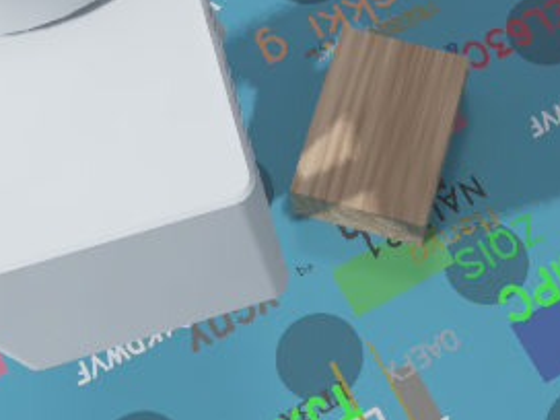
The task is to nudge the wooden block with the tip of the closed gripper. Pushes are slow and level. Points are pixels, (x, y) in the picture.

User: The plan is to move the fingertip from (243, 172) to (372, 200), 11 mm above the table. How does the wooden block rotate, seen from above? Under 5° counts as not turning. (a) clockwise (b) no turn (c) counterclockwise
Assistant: c
